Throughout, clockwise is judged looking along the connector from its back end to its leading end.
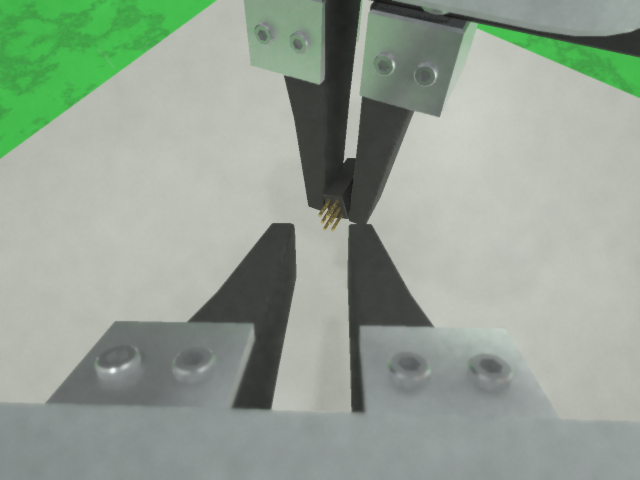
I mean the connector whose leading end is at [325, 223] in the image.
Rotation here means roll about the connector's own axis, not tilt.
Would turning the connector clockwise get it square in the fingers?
no
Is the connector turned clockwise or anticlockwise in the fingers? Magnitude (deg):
clockwise, 19°
